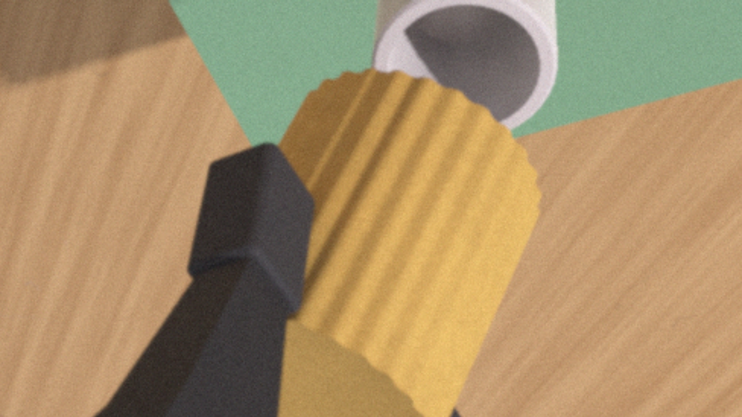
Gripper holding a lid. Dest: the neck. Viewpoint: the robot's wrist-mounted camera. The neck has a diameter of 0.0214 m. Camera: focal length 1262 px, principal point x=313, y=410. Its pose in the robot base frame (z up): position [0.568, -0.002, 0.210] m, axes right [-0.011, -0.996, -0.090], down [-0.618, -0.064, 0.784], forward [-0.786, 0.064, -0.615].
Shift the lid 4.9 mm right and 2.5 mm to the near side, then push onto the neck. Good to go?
No. Tilt the lid's rear end 19° right and 8° to the near side, pivoting on its leading end. Then make that move, and slide it straight on.

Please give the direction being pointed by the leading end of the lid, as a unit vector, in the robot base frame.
[0.15, -0.32, -0.93]

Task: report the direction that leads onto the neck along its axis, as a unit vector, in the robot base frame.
[0.00, 0.00, -1.00]

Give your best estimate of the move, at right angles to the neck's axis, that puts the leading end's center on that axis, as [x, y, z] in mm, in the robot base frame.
[2.6, -4.8, 0.0]

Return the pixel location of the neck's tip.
x=463, y=70

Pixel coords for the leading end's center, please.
x=415, y=169

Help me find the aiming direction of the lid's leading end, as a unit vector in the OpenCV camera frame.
[0.41, -0.80, 0.44]

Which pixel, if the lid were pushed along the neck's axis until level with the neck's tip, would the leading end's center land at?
x=420, y=87

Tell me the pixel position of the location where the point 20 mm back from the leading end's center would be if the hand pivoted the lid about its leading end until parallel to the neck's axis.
x=407, y=302
